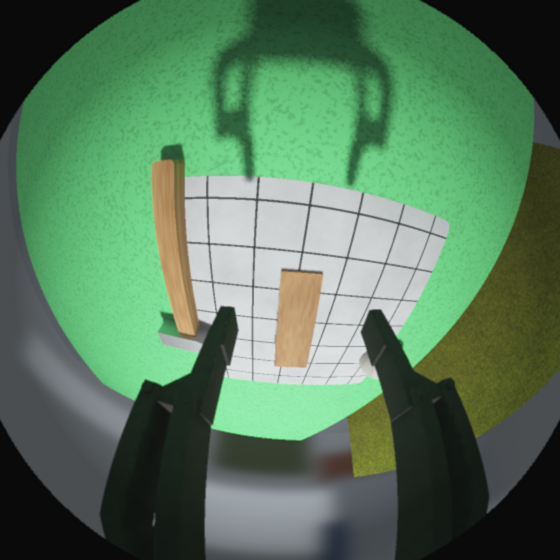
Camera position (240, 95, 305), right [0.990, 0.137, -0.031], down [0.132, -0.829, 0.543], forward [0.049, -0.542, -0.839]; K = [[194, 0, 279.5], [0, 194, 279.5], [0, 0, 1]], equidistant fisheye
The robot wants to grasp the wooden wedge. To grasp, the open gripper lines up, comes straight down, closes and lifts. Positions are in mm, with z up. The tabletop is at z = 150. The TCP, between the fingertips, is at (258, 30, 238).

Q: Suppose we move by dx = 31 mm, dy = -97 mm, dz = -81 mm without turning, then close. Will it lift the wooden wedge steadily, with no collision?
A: No

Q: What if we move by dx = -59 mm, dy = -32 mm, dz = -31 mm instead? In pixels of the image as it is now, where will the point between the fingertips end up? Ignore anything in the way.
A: (209, 309)

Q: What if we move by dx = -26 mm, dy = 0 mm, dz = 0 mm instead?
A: (249, 314)

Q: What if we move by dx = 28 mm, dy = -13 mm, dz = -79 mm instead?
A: (325, 270)

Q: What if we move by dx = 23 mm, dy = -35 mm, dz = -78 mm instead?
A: (314, 290)

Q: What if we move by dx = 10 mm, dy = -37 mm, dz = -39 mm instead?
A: (301, 321)

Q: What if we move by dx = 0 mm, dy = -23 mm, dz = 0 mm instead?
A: (293, 349)

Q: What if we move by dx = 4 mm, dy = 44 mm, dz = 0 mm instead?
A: (337, 236)

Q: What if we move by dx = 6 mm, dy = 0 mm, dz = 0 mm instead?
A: (315, 322)
